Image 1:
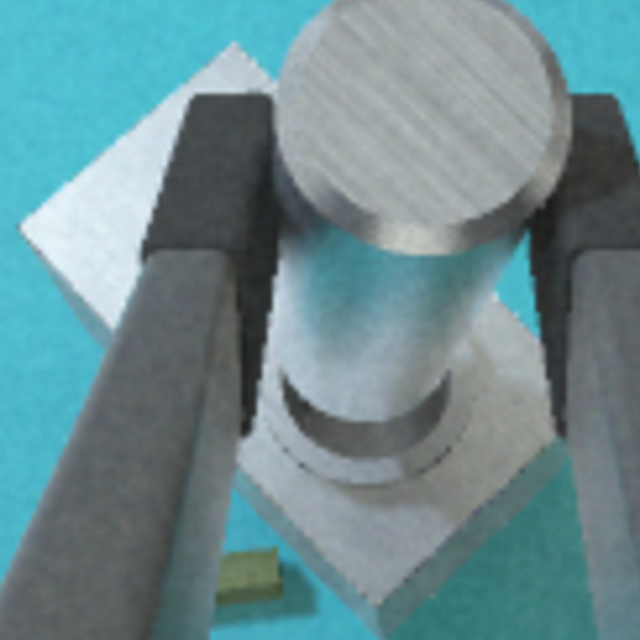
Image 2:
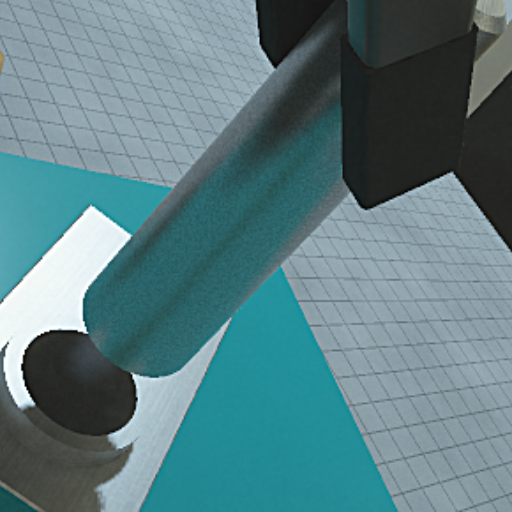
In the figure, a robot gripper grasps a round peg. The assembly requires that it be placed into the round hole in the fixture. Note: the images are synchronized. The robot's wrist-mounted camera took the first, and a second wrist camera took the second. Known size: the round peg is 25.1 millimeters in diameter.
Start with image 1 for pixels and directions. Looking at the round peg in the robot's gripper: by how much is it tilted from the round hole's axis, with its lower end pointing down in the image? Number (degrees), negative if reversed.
-4
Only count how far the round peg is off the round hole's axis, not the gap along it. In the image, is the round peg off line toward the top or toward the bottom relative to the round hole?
Toward the top
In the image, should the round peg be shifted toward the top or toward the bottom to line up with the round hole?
Toward the bottom
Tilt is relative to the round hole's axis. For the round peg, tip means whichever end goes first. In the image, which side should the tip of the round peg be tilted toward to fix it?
Right
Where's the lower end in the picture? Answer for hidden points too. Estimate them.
(364, 337)
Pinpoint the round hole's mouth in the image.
(366, 377)
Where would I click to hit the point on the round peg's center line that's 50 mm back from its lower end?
(386, 252)
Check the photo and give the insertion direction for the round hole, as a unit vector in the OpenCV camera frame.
[0.00, 0.33, 0.94]
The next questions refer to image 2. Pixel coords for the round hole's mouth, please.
(81, 380)
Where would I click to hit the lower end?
(134, 328)
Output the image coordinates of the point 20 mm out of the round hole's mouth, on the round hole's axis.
(137, 316)
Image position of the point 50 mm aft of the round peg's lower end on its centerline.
(279, 168)
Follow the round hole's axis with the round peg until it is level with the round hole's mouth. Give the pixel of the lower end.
(89, 380)
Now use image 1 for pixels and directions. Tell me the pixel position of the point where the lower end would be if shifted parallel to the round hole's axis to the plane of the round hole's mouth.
(366, 365)
